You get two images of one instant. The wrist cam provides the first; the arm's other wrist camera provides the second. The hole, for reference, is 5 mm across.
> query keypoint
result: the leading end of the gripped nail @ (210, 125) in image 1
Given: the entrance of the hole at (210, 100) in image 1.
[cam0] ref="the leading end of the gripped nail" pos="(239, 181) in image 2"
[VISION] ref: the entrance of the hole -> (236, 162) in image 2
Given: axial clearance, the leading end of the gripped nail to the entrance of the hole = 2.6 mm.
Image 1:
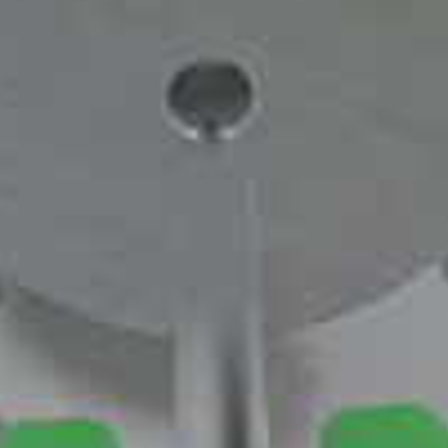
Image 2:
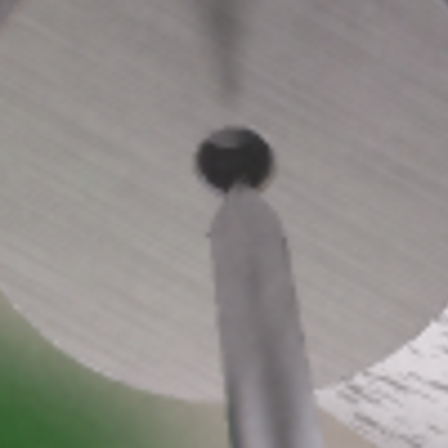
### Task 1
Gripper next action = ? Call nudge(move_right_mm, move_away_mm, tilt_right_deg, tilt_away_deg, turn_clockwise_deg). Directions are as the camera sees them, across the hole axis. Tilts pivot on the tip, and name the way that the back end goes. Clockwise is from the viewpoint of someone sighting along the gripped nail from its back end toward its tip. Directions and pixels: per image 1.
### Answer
nudge(0.0, 0.0, 0, 0, 0)
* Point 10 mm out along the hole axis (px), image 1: (214, 199)
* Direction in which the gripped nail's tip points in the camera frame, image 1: [-0.04, -0.65, 0.76]
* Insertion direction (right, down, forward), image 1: [-0.04, -0.65, 0.76]
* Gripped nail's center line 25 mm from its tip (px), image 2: (271, 409)
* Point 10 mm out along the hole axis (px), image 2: (246, 237)
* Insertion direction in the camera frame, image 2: [0.05, -0.26, 0.96]
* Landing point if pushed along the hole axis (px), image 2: (236, 162)
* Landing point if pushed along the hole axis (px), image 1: (210, 100)
